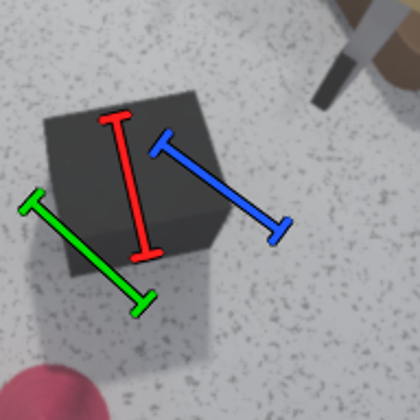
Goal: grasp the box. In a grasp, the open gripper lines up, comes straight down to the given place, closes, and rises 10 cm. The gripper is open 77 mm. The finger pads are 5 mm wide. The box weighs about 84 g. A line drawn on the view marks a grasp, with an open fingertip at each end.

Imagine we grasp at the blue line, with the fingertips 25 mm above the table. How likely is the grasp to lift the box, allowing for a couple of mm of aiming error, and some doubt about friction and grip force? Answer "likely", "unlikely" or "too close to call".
unlikely
